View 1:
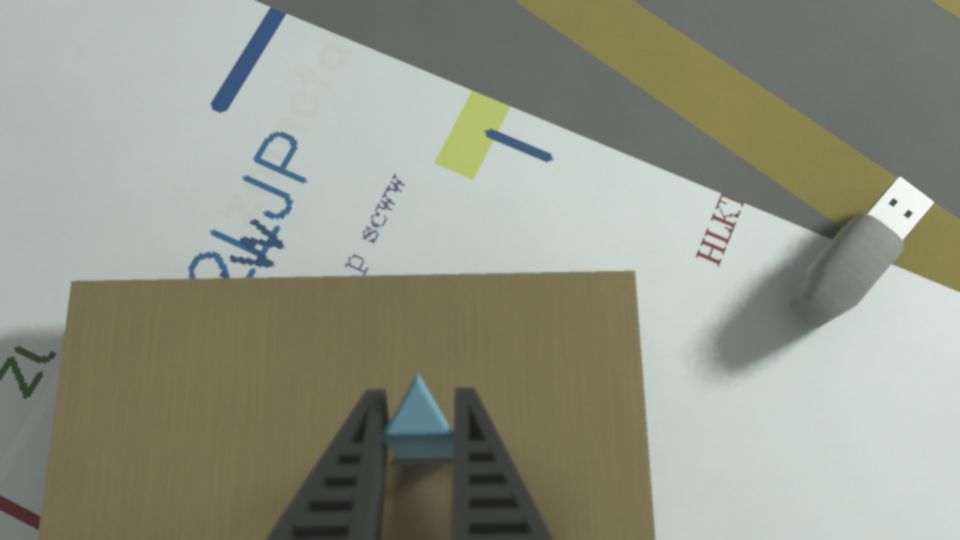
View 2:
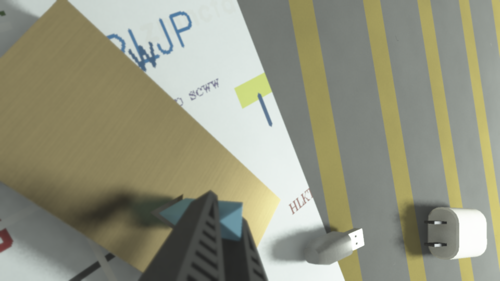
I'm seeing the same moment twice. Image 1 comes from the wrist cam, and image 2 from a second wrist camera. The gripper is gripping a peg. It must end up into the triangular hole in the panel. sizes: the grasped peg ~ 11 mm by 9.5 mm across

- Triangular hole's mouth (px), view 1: (427, 442)
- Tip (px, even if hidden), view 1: (430, 440)
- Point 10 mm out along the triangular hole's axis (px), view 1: (424, 435)
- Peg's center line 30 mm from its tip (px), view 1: (418, 417)
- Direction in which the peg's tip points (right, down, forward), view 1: [0.00, 0.30, 0.95]
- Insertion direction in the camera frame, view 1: [0.00, 0.30, 0.95]
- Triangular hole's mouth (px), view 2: (171, 213)
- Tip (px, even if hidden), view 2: (174, 213)
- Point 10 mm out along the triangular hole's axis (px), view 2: (187, 215)
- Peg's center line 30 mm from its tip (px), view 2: (229, 221)
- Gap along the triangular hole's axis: 1 mm
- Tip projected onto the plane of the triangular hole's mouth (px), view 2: (172, 213)
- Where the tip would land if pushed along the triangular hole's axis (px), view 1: (430, 440)
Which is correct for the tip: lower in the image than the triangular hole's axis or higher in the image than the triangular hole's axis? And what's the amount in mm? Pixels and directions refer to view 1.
0 mm
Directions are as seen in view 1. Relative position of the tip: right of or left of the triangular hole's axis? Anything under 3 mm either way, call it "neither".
neither
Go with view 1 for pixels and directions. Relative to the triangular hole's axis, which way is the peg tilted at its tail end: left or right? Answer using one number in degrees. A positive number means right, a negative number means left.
0
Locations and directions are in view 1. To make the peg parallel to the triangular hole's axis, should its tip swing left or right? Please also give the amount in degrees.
0°
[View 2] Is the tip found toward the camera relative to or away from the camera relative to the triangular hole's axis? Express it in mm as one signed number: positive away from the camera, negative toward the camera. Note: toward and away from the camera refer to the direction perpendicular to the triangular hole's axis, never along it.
1
